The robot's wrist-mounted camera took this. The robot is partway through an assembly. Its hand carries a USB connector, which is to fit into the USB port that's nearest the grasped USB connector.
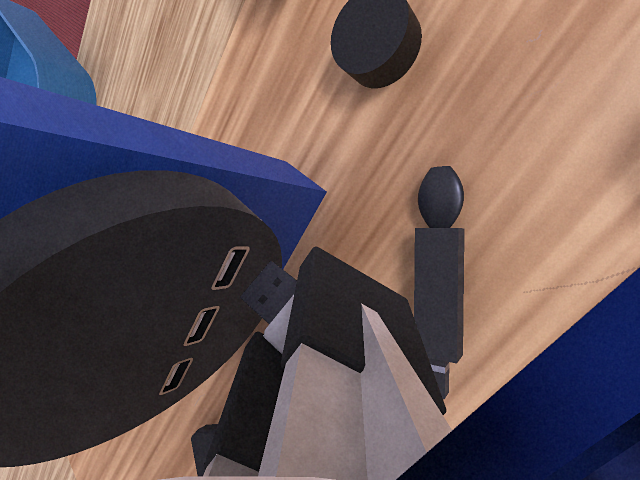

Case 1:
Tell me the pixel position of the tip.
(258, 281)
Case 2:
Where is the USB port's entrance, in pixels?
(230, 268)
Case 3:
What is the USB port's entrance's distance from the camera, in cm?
9.7 cm
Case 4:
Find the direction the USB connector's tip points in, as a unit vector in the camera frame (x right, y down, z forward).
[-0.74, -0.49, 0.47]
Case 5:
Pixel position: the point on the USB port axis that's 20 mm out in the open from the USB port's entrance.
(276, 317)
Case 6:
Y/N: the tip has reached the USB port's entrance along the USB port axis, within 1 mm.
no
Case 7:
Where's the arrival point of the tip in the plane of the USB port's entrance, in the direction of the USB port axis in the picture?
(235, 257)
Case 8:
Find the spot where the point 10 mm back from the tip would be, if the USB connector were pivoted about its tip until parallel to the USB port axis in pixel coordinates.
(283, 307)
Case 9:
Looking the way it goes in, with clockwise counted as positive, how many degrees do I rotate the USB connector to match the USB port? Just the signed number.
-31
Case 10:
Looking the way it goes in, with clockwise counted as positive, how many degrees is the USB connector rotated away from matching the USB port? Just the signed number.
+31
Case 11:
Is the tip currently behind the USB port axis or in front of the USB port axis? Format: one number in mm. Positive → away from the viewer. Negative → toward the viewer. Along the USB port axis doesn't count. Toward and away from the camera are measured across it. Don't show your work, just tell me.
-2.3
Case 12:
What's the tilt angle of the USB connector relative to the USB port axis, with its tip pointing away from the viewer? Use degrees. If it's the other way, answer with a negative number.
3
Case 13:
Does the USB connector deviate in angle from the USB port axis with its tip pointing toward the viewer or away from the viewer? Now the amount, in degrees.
3 deg away
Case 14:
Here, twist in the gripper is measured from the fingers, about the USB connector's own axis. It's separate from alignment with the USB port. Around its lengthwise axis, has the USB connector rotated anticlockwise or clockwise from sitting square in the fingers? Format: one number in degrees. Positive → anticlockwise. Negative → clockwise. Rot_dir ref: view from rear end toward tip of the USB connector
-31
